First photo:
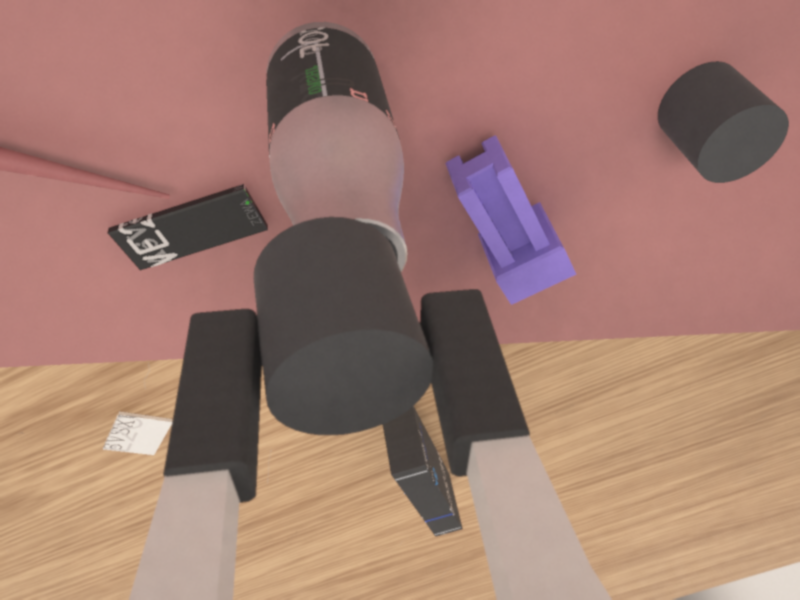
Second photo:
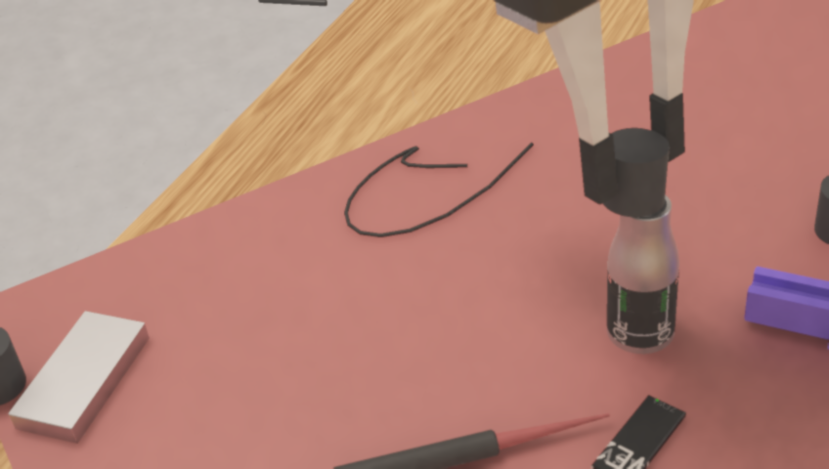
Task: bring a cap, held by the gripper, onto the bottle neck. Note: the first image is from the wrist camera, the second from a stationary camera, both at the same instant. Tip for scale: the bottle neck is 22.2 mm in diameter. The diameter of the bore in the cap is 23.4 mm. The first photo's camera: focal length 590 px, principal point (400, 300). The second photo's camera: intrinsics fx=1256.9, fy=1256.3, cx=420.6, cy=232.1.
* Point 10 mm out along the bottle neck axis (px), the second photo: (646, 185)

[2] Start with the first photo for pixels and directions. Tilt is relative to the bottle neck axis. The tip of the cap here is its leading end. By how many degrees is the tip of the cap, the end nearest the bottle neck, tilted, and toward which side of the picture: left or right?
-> 4° to the left

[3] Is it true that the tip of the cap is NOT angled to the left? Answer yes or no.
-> no
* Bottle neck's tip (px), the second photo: (645, 203)
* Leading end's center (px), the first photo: (326, 273)
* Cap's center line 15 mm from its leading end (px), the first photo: (339, 329)
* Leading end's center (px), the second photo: (632, 199)

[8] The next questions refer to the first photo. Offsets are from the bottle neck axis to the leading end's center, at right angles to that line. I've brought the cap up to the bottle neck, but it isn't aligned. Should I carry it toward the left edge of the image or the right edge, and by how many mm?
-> The right edge, 6 mm

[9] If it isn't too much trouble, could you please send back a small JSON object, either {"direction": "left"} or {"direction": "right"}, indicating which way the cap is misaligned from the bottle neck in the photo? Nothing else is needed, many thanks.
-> {"direction": "left"}
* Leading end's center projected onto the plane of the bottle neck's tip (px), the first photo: (324, 257)
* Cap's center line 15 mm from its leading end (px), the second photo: (634, 170)
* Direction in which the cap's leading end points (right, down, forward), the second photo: [0.05, 0.80, 0.60]
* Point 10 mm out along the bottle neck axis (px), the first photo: (360, 298)
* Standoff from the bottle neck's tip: 5 mm

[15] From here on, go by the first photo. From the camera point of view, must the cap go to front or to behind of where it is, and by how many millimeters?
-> To behind, 3 mm

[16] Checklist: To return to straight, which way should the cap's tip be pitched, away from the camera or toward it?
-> The tip should be pitched 2° toward the camera.
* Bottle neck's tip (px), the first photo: (354, 262)
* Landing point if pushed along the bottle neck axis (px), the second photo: (632, 207)

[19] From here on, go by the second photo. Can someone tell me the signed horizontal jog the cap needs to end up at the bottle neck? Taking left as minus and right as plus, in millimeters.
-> +6 mm
